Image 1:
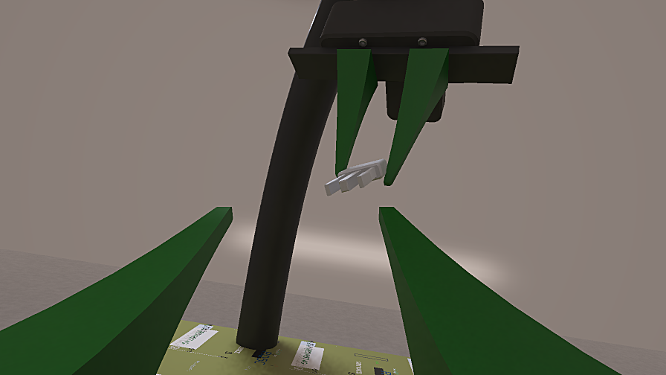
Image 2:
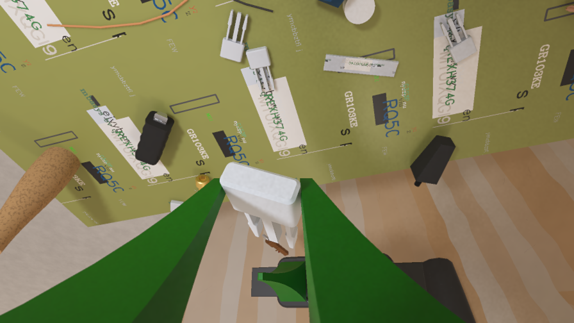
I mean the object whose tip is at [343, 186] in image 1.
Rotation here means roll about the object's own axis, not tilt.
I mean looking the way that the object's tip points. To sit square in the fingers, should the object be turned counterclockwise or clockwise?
counterclockwise
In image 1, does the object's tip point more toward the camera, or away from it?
toward
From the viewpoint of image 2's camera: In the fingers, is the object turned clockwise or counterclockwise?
clockwise
